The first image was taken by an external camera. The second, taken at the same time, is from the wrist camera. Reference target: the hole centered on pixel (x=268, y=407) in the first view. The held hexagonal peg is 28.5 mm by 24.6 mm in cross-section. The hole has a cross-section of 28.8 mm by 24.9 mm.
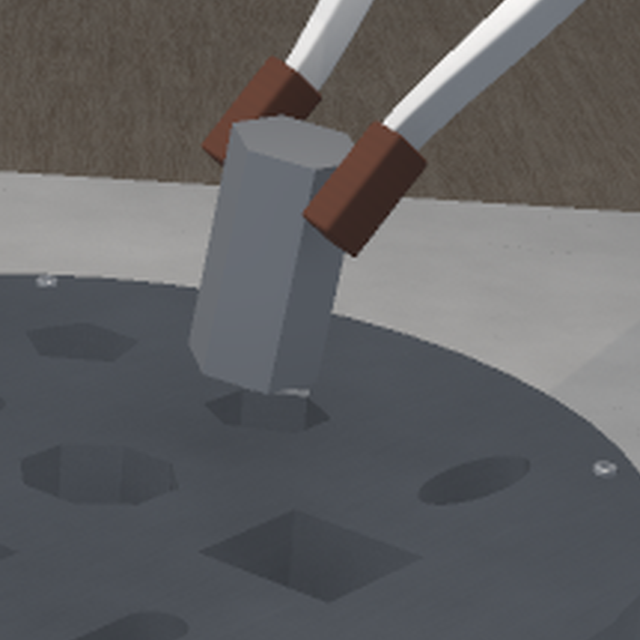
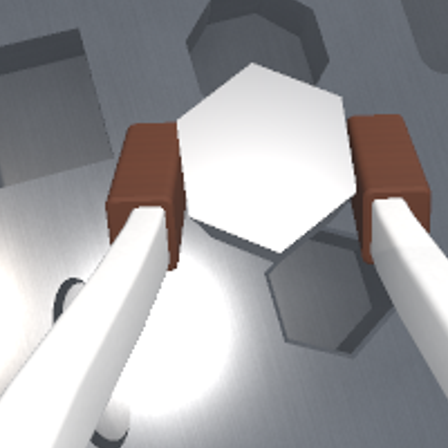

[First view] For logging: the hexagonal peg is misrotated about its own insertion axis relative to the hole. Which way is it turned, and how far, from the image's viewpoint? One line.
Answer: clockwise 8 degrees
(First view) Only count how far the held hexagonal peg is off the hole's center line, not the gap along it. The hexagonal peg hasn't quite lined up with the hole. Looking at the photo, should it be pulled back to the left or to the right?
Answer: It should be pulled back to the right.
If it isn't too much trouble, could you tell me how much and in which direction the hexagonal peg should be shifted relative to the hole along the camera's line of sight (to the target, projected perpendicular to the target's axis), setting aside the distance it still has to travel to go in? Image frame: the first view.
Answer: 24.5 mm away from the camera
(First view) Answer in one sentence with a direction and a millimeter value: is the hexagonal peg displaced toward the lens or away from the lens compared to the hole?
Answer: It is displaced 24.5 mm toward the lens.
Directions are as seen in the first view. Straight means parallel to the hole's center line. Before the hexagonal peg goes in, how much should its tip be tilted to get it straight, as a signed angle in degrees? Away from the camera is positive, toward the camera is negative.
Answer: -5°
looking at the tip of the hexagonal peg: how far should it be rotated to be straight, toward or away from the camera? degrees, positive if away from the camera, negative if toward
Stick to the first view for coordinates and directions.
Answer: -5°
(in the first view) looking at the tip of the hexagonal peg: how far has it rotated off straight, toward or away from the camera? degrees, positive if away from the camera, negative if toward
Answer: +5°
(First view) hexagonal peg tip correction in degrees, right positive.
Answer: 7
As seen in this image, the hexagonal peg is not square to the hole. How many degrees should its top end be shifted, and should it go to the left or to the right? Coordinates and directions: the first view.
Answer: 7 degrees, to the left
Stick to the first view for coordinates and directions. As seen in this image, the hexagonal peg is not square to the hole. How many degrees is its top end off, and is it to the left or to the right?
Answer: 7 degrees, to the right
